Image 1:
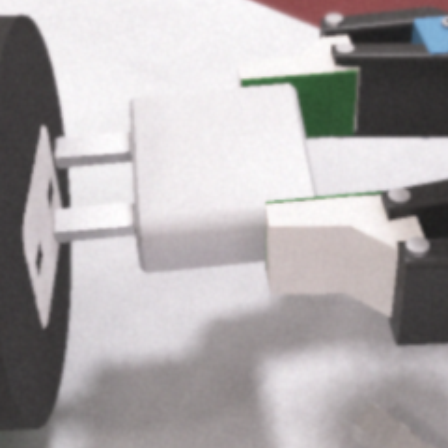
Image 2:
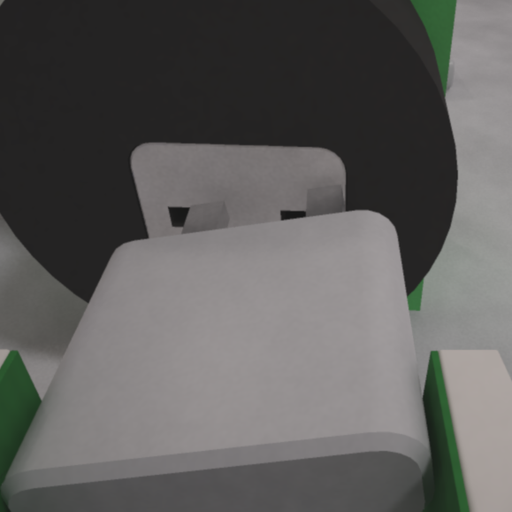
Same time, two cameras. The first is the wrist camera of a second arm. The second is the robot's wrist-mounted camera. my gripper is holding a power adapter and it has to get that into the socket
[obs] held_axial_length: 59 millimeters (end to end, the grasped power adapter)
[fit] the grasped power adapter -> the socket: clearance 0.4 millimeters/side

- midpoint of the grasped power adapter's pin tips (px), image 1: x=54, y=188
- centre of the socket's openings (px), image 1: x=45, y=224
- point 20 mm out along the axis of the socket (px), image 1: x=132, y=220
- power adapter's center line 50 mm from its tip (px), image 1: x=269, y=169
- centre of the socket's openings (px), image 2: x=243, y=219
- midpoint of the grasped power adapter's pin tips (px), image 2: x=268, y=202
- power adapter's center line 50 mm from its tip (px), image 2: x=231, y=436
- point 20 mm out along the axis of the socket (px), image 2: x=221, y=287
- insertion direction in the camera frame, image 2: [0.04, -0.61, 0.79]
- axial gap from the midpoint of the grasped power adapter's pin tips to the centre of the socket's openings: 2.5 mm
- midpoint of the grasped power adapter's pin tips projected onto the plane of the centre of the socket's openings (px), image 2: x=270, y=195
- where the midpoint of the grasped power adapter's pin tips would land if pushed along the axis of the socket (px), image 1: x=44, y=189
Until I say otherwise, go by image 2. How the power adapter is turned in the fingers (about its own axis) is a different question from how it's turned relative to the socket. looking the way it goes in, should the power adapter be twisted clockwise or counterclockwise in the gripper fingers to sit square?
clockwise
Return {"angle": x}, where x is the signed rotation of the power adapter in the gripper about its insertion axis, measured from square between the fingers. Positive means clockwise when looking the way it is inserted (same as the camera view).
{"angle": -10}
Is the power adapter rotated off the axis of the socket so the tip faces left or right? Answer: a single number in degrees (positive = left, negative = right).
4
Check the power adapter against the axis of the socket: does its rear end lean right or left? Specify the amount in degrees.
right, 4°
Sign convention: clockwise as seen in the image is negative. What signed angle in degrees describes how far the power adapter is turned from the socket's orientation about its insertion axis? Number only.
9
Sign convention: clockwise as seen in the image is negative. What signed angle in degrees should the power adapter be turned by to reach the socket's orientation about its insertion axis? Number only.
-9
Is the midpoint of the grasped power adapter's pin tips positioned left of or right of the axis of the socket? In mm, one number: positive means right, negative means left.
3.5
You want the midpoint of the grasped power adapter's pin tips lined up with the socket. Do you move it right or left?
left
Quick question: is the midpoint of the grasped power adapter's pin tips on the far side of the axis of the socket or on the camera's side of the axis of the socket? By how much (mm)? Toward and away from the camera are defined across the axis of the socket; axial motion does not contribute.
camera's side, 7.3 mm
